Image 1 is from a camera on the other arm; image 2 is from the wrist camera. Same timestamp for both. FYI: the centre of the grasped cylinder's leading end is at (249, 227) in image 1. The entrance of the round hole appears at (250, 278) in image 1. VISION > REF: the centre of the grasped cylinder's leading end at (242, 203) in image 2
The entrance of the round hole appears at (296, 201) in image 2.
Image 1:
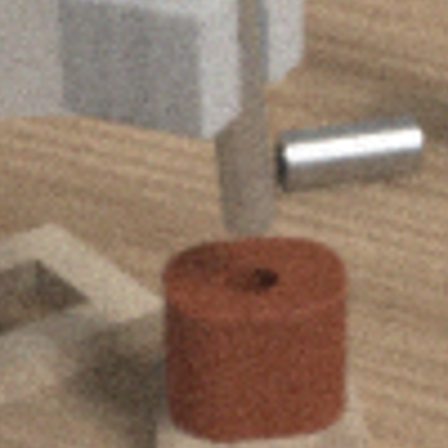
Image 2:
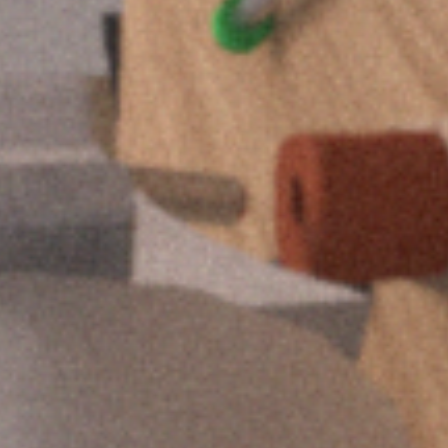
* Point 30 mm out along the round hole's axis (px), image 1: (248, 99)
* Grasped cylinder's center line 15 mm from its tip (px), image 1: (242, 146)
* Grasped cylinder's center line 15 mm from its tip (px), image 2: (149, 192)
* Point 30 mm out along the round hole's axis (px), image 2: (106, 207)
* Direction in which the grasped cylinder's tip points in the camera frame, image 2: [0.99, 0.12, 0.11]
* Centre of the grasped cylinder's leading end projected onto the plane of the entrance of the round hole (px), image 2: (296, 201)
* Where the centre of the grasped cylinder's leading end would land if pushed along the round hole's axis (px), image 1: (250, 278)
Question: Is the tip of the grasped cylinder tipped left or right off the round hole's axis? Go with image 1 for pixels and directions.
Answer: Right
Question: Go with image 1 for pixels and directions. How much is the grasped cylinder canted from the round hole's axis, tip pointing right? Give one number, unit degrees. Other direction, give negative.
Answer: +4
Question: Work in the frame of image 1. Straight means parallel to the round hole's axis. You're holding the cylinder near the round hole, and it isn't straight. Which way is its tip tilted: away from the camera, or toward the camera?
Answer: away
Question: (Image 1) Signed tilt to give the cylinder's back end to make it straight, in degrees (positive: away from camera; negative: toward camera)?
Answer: +9°
